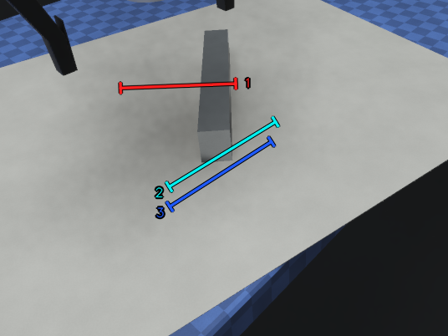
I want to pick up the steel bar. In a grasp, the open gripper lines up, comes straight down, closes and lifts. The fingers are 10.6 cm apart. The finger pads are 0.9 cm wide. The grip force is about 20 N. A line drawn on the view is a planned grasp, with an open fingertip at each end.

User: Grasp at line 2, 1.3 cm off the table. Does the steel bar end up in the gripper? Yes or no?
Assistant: No
